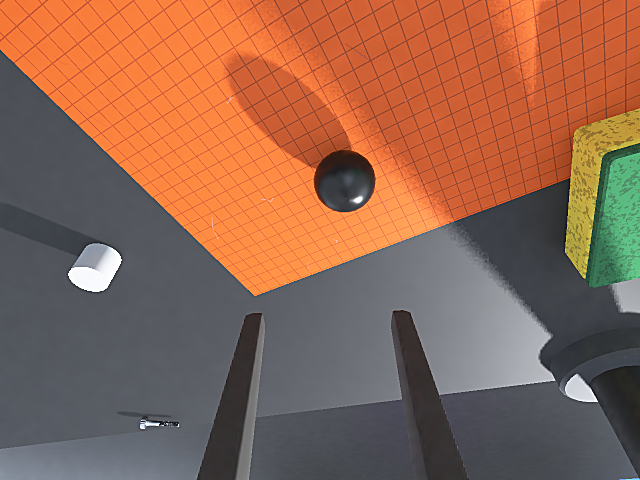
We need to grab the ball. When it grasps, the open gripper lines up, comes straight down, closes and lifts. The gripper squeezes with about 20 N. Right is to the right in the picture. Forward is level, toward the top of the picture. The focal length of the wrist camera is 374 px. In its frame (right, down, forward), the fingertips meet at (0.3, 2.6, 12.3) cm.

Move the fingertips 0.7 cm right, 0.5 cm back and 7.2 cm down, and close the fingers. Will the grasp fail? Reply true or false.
true

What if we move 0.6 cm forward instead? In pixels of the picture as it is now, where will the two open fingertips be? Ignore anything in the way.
(262, 308) and (394, 305)

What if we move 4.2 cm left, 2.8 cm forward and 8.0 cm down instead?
(181, 131) and (277, 128)
